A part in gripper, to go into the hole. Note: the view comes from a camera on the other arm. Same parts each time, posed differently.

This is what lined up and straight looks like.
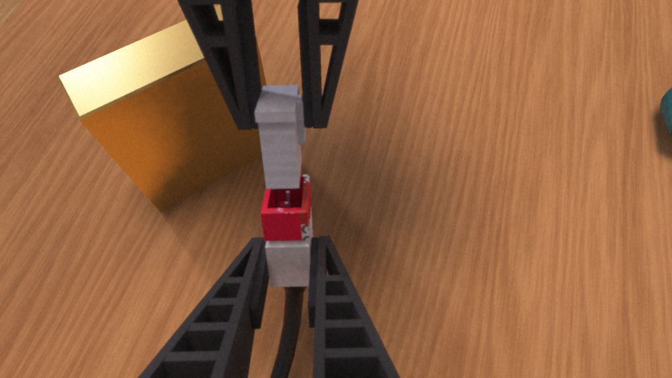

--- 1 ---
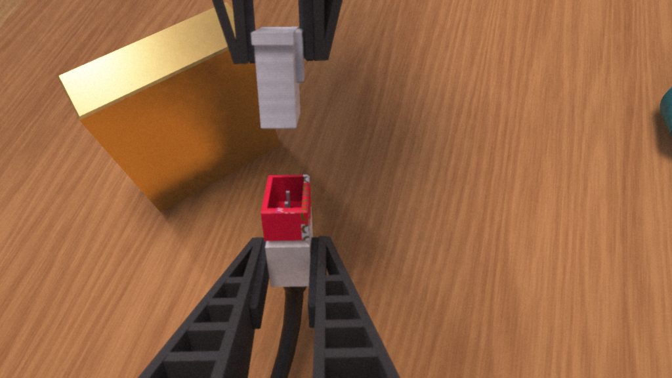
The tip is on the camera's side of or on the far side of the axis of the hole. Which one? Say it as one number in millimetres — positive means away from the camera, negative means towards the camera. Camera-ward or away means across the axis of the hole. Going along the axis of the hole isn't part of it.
1.6
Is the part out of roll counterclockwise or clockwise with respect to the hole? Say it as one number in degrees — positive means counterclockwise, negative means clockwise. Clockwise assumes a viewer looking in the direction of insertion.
-1
